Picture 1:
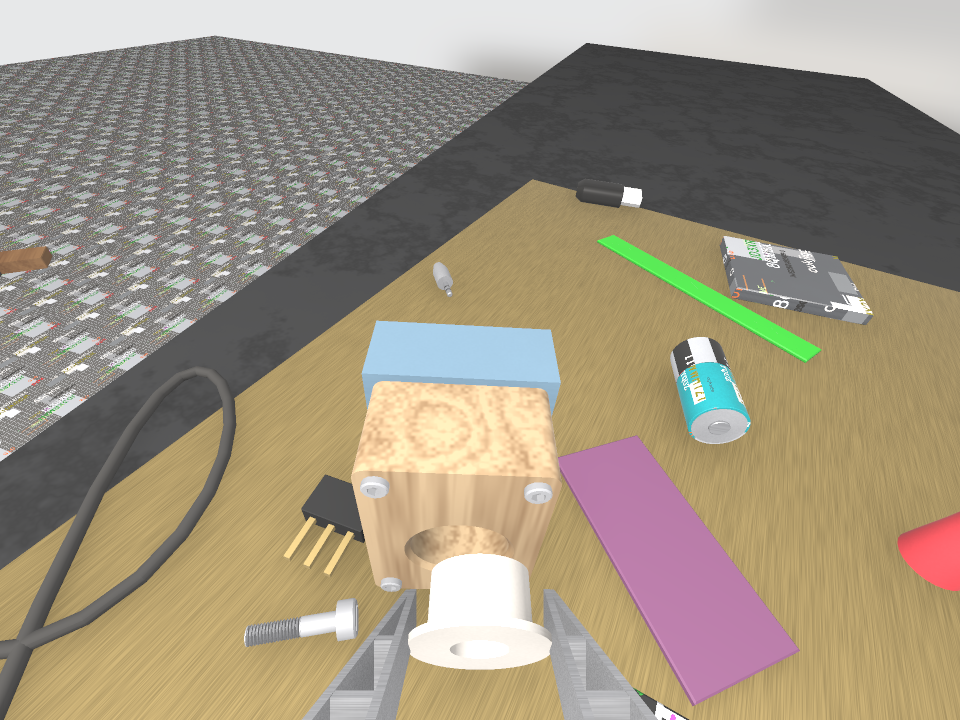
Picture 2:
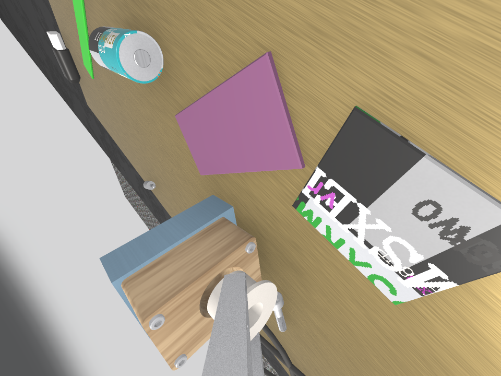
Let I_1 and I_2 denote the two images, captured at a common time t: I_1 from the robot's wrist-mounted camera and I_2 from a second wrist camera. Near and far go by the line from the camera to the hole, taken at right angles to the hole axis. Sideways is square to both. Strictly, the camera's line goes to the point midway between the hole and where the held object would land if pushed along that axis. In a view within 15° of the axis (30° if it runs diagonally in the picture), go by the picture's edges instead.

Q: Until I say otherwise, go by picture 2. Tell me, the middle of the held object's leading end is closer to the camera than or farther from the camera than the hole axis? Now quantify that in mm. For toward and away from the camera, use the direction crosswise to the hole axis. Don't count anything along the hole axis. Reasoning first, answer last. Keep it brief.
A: Picture 2: leading end at (228, 293), hole at (223, 292)
Picture 1: leading end at (480, 575), hole at (459, 551)
Let g be the gap along the axis, d the offset away from picture 2's camera, and s the offset to the right in picture 2
s ≈ 1.3 mm
In picture 2 it looks 2.4 mm out along the axis: 0.84 g + 0.54 d = 2.4
In picture 1 it looks 6.0 mm across the axis (right is positive): -0.96 d + 0.26 s = 6.0
Solving: g = 6.6 mm, d = -5.9 mm
=> 5.9 mm closer

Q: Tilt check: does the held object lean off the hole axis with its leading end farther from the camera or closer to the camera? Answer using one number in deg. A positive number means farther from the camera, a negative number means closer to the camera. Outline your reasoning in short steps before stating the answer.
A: If it were straight, the held object would be seen about 58° from end-on
It's seen about 58° from end-on
Its rear end leans 58 - 58 = 0°
=> 0

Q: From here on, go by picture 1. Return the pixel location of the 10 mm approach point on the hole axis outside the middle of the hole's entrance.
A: (458, 587)

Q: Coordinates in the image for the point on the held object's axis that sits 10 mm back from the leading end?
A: (480, 614)

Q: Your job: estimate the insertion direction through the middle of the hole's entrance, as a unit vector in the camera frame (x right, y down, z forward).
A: [0.00, -0.67, 0.74]

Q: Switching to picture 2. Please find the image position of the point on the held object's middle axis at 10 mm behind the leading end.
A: (241, 305)

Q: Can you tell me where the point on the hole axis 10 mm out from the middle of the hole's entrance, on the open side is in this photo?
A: (235, 303)

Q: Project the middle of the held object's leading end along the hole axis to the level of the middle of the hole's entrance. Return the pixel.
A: (221, 286)

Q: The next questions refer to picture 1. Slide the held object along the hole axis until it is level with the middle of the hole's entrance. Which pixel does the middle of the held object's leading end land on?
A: (480, 551)
